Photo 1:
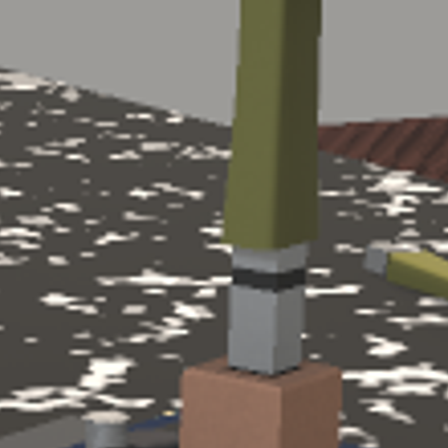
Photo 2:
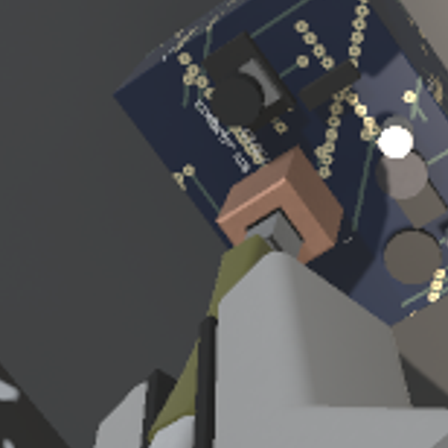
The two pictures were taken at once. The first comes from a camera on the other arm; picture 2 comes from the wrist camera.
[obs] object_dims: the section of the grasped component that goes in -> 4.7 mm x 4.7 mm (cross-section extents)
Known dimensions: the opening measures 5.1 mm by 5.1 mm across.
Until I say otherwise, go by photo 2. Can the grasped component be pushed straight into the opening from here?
Yes. It's lined up and straight, so push it straight in.
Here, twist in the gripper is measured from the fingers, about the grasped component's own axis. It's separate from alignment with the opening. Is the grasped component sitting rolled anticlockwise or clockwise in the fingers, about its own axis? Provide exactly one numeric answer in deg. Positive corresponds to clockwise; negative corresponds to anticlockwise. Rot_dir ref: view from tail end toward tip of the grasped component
+14
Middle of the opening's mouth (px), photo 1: (263, 367)
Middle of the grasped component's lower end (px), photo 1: (264, 365)
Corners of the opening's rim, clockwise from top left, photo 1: (223, 367), (254, 357), (302, 367), (272, 377)
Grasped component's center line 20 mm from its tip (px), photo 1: (274, 143)
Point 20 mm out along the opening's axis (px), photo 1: (273, 146)
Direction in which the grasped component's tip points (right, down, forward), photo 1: [-0.02, 0.97, 0.22]
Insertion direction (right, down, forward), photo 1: [-0.01, 0.97, 0.23]
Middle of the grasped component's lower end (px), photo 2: (275, 236)
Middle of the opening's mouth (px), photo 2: (274, 234)
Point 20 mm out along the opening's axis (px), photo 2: (249, 306)
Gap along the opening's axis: 0.2 mm
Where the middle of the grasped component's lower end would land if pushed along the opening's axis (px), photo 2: (275, 235)
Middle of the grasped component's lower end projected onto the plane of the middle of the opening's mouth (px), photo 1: (264, 367)
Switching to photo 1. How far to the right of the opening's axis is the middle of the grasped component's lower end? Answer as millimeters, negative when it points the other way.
+0.1
